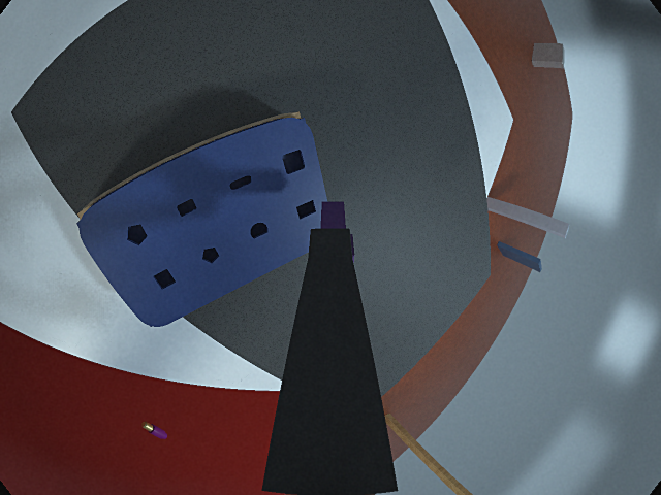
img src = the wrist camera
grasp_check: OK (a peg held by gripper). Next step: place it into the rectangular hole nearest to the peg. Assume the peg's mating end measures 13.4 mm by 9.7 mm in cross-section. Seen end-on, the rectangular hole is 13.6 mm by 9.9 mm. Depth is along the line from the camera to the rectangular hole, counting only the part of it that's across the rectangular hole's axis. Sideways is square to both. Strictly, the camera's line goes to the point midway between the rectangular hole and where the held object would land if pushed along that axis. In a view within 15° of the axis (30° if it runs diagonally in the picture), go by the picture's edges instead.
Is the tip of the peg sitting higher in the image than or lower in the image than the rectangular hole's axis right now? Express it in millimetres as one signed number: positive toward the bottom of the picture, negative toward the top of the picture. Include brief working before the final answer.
Tip at [332, 207], rectangular hole at [306, 209]
Gap along the axis ≈ 26.2 mm
Pushed straight in, it lands at [313, 196]
Its miss has a component of 14.7 px toward the top of the picture
Scale that way ≈ 1.42 px/mm
Offset = 14.7 / 1.42 = 10.4 mm
=> -10.4
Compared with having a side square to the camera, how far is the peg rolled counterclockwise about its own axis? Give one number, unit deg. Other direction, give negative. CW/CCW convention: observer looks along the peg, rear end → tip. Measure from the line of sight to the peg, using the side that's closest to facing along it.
-1
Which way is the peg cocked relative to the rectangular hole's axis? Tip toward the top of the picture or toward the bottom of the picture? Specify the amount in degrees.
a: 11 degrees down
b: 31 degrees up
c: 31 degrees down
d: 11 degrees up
b
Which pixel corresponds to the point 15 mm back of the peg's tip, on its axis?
[333, 222]
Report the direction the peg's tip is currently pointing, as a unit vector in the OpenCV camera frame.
[0.00, -0.70, 0.71]
